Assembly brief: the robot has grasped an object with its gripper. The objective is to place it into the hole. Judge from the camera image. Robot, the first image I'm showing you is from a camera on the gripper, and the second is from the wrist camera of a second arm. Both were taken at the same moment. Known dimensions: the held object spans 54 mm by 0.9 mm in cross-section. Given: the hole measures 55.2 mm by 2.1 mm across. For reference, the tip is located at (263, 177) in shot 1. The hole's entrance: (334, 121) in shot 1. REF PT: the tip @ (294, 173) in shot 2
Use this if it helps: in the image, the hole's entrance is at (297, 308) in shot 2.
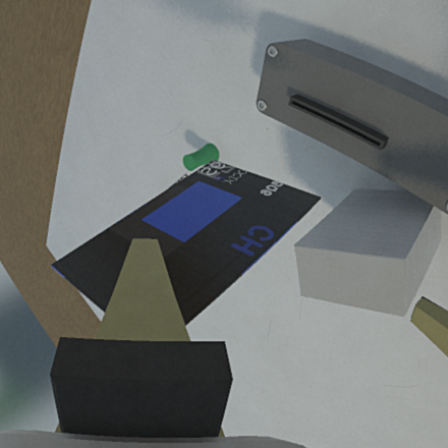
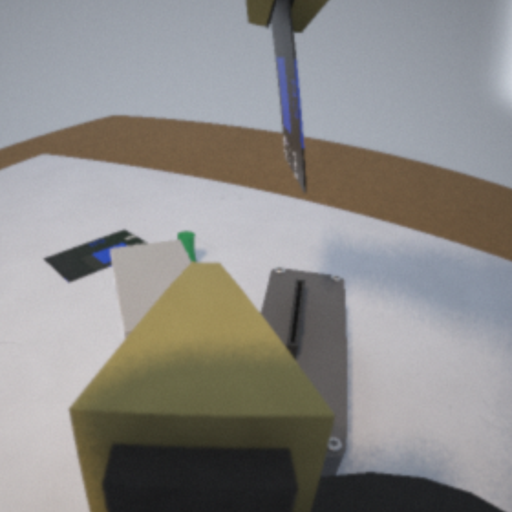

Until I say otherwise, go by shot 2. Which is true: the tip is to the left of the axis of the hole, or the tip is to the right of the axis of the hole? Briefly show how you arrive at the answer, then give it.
Tip at (294, 173), hole at (297, 308)
Gap along the axis ≈ 69.4 mm
Pushed straight in, it lands at (280, 307)
Its miss has a component of 16.2 px left
Scale that way ≈ 1.99 px/mm
Offset = 16.2 / 1.99 = 8.1 mm
=> left
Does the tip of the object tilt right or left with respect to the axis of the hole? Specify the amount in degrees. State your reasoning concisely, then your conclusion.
Tip at (294, 173)
50 mm back along its center line: (284, 55)
If it were straight, that would be at (301, 56)
The difference has a component of 17.8 px left
At about 2.55 px/mm, that's 17.8 / 2.55 = 7.0 mm
Its tail end leans asin(7.0 / 50) = 8° that way, so its tip points right
=> right, 8°
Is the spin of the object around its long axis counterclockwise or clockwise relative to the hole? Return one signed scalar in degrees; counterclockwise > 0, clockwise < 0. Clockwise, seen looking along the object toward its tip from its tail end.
12
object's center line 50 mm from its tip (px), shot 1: (178, 242)
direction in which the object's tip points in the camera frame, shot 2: [0.14, 0.82, 0.55]
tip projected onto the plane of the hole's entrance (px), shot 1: (332, 136)
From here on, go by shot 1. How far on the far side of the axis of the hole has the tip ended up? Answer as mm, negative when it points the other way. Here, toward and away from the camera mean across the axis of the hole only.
5.7
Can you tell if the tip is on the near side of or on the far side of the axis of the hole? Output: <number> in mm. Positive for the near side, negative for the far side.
-5.7
